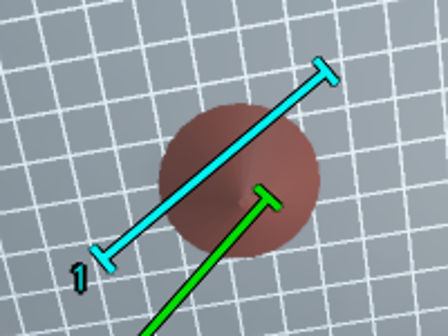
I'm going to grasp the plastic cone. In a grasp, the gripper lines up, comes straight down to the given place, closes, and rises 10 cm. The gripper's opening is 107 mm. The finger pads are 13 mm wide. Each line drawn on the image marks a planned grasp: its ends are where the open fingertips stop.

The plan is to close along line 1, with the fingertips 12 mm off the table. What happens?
It slips out of the fingers as they lift.
